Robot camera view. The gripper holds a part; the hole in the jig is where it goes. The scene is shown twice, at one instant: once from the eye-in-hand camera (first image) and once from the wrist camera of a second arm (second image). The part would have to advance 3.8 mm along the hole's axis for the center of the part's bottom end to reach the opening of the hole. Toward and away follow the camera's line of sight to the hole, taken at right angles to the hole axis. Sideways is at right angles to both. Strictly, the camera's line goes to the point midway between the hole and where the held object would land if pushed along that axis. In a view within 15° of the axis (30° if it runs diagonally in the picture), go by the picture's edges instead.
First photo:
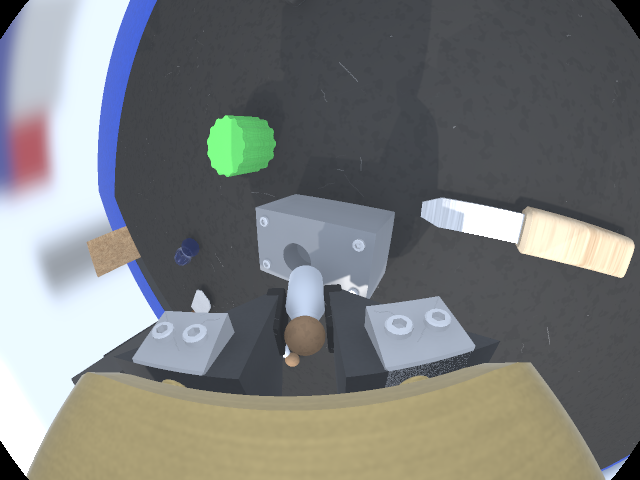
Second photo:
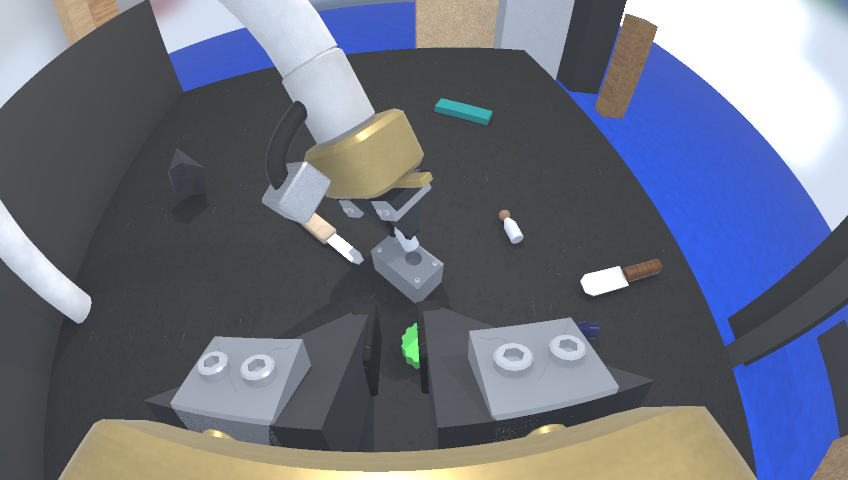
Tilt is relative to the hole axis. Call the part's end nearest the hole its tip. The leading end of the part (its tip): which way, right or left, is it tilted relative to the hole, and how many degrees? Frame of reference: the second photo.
Right, 24°

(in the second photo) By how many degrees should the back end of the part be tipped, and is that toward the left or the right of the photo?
24°, toward the right.

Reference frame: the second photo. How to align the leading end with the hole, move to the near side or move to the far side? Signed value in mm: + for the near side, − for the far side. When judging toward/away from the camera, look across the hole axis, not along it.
+9

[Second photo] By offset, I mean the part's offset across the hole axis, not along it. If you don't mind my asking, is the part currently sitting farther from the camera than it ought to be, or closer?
farther

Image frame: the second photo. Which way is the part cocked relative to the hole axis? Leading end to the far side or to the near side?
Near side

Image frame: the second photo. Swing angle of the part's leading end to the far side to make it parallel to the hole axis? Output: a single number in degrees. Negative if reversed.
+22
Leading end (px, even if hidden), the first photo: (305, 279)
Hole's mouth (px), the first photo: (296, 258)
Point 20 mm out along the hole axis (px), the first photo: (266, 280)
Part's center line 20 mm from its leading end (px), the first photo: (305, 309)
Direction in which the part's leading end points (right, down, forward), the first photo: [-0.04, -0.37, 0.93]
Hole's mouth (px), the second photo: (413, 258)
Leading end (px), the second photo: (411, 246)
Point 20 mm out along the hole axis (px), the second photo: (413, 244)
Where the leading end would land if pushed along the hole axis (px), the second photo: (411, 249)
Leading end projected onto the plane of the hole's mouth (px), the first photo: (310, 275)
